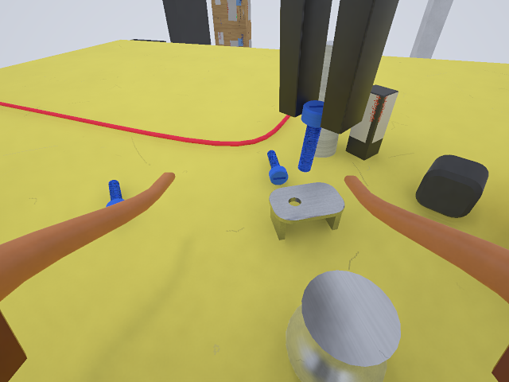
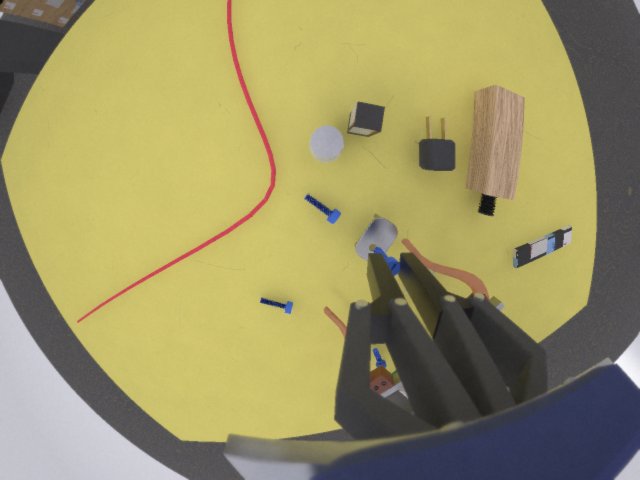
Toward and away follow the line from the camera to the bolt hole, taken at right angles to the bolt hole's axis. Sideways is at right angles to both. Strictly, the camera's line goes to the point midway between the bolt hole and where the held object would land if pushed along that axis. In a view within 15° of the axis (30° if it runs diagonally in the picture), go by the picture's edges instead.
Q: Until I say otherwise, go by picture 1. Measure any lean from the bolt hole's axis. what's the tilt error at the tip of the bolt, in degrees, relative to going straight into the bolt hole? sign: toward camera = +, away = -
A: -3.5°
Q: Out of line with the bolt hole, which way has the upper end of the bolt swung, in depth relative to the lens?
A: Toward the lens
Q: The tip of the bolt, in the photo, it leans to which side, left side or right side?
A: left
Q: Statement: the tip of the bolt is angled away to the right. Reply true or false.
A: false
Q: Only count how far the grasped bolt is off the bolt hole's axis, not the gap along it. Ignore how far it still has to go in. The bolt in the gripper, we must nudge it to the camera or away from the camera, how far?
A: To the camera, 3.7 mm.
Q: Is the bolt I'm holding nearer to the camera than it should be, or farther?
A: It's farther than it should be.
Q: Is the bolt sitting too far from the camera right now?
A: Yes
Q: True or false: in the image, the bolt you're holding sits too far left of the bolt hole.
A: False
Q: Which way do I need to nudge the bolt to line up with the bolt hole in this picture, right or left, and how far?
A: Left, 2.4 mm
